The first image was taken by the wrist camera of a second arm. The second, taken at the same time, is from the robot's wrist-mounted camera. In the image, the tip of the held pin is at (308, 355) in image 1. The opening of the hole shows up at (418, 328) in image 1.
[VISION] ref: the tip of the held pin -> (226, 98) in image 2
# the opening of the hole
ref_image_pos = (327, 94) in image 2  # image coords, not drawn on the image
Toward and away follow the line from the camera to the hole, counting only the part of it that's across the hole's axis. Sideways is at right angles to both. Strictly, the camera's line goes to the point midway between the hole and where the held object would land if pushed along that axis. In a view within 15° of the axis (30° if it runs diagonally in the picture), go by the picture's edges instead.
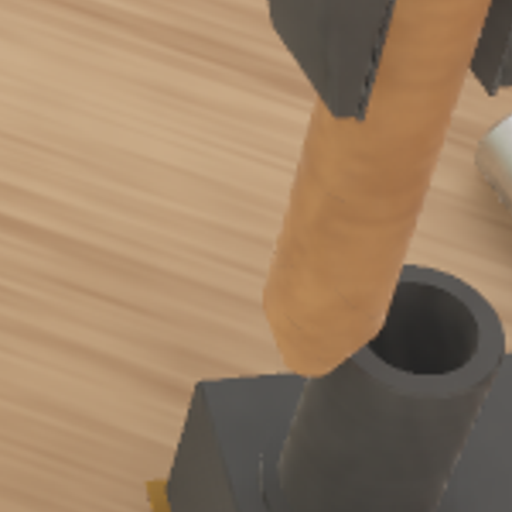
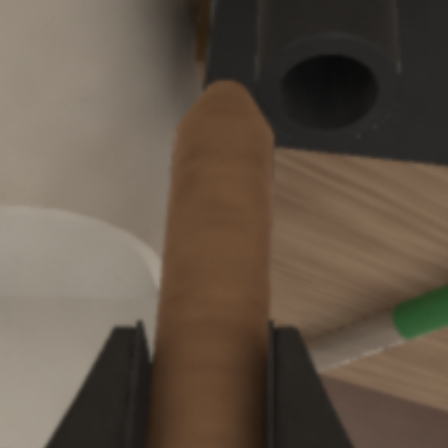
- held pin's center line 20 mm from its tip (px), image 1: (351, 214)
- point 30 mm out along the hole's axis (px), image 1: (502, 116)
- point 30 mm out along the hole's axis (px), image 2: (331, 295)
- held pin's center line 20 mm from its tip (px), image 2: (219, 222)
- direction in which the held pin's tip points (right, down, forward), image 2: [0.03, -0.90, 0.44]
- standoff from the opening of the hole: 0 mm
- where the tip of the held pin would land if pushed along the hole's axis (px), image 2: (226, 97)
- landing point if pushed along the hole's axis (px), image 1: (308, 356)
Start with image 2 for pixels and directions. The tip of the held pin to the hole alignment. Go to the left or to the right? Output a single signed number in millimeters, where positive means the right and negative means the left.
13
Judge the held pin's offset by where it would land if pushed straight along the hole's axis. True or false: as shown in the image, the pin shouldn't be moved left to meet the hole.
True
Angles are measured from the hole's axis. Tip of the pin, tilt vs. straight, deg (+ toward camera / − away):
-2°
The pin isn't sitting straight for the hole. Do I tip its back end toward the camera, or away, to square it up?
Away
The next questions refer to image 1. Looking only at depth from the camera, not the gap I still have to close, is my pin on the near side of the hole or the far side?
It's on the near side.
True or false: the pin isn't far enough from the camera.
True
